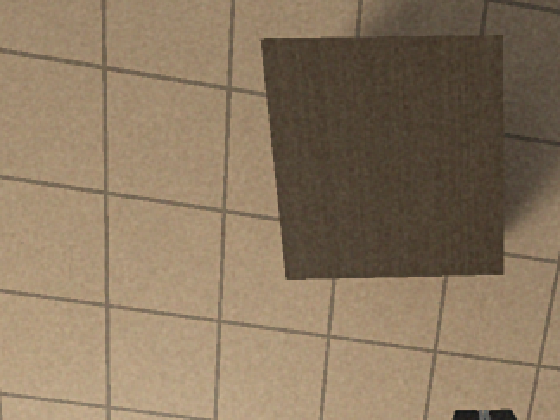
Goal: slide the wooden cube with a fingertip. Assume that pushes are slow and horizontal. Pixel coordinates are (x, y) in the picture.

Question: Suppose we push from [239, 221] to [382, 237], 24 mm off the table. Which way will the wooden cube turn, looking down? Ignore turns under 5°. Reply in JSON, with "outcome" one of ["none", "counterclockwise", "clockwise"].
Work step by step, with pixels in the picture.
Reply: In the picture, it goes mostly right.
The center of mass is at [399, 168].
The push's line passes below the center of mass.
Pushing right, below the center of mass, turns it counterclockwise.
Answer: {"outcome": "counterclockwise"}
